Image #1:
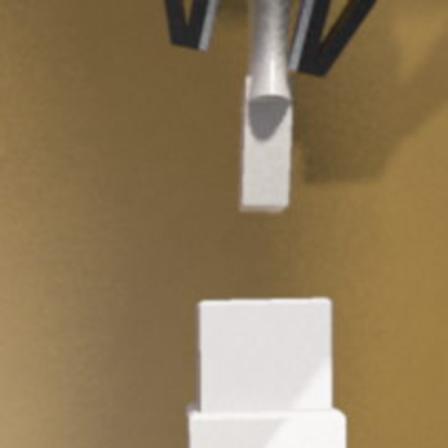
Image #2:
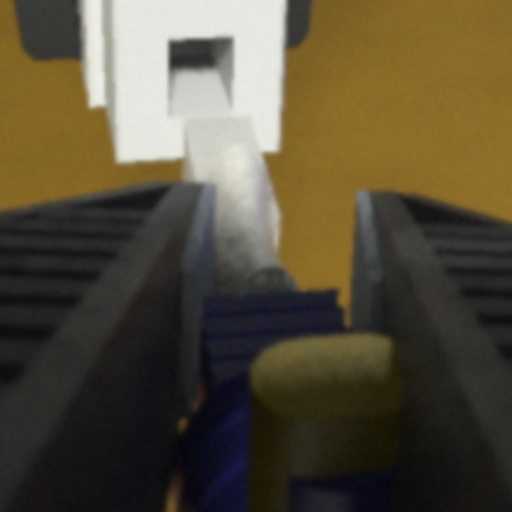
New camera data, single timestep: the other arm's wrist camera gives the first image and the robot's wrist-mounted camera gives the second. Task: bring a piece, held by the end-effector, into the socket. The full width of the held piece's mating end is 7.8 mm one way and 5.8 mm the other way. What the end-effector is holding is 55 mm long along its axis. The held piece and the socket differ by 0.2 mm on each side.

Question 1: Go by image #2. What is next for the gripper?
Swing the piece's back end 2 degrees right, pivoting on its tip. Move the piece 0.9 mm right and 1.0 mm toward the camera. Then guide it straight in.
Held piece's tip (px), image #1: (262, 208)
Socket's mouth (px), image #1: (259, 301)
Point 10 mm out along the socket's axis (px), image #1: (258, 223)
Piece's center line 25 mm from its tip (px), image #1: (269, 9)
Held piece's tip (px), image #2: (215, 153)
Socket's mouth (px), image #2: (201, 77)
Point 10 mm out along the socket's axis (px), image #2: (218, 130)
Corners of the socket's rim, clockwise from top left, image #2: (167, 39), (234, 36), (232, 114), (168, 118)
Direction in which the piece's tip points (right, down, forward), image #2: [-0.21, -0.54, 0.81]
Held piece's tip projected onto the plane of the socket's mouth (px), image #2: (194, 88)
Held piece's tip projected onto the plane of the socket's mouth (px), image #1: (262, 301)
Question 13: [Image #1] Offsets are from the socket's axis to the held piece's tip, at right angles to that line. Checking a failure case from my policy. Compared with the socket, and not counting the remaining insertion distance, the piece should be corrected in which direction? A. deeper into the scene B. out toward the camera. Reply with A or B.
B
